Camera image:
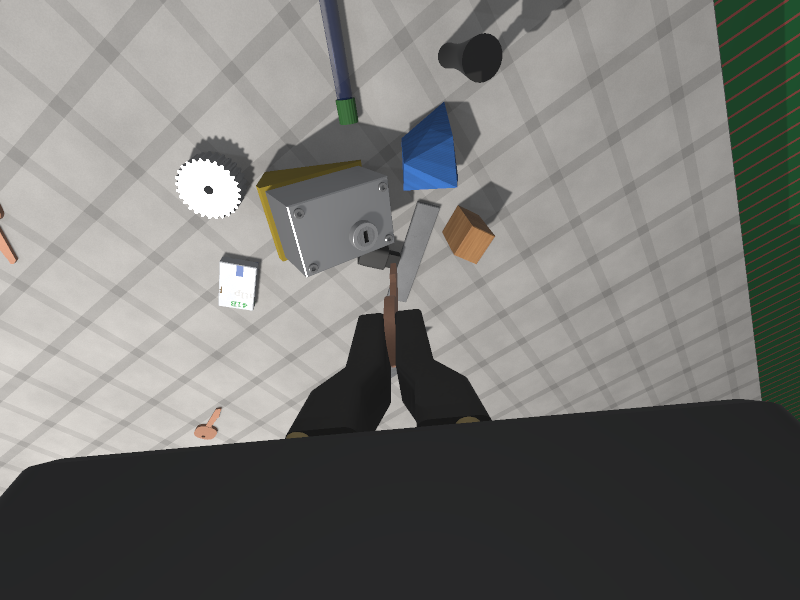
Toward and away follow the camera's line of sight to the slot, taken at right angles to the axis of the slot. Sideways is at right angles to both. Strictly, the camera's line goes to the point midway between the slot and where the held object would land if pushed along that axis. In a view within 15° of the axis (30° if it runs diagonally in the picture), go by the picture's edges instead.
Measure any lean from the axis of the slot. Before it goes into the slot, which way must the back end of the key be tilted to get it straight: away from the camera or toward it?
The back end must be tilted 25° away from the camera.
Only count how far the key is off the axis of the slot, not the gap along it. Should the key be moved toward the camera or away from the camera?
away from the camera
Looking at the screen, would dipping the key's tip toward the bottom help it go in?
Yes
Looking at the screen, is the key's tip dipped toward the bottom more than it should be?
No
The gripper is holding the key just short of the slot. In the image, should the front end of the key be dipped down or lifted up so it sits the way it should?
down
